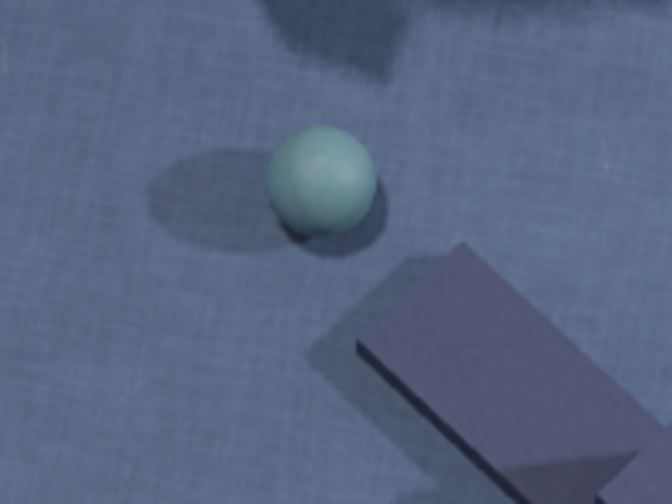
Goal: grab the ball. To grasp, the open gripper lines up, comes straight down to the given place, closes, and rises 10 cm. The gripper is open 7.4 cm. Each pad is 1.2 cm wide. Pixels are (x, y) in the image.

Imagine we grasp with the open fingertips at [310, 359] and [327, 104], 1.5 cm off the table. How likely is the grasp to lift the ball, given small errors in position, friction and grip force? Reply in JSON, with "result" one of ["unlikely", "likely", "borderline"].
{"result": "likely"}
